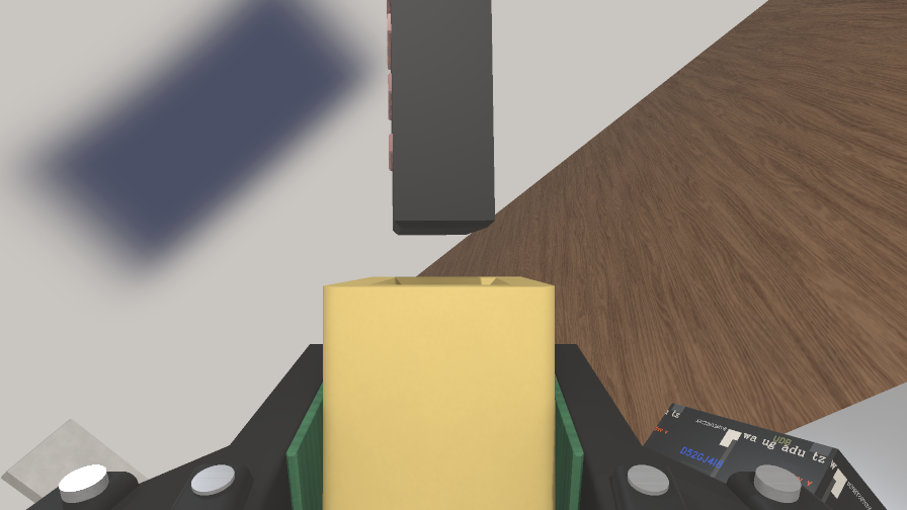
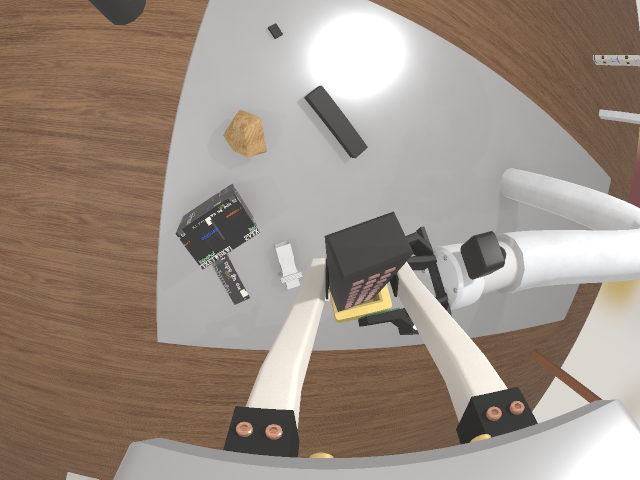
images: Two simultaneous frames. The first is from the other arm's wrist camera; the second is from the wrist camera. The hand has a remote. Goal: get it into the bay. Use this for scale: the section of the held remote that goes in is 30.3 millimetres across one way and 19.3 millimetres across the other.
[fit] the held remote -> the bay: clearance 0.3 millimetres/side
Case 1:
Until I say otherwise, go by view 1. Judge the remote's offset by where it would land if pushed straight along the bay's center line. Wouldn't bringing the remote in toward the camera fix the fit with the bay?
Yes

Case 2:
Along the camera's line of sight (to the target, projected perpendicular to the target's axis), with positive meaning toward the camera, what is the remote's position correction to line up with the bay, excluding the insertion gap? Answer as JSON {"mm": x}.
{"mm": 8.2}

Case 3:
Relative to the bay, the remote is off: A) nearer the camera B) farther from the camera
B

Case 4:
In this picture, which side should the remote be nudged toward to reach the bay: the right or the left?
It should be nudged toward the right.
